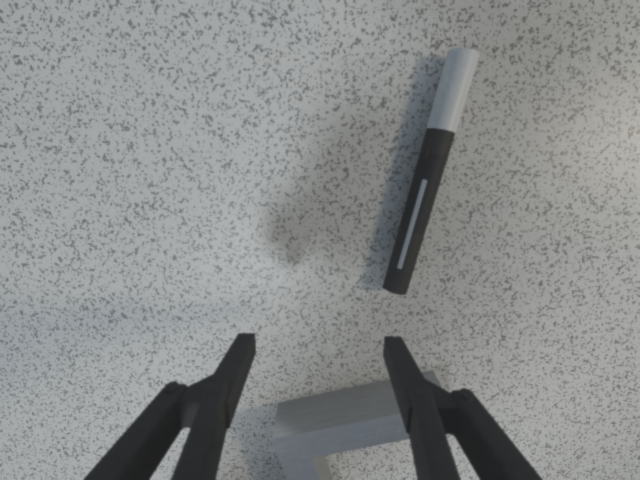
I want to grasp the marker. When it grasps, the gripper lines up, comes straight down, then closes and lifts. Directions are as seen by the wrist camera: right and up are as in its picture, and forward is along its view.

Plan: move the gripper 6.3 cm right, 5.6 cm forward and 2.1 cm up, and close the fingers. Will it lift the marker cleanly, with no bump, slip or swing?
Yes
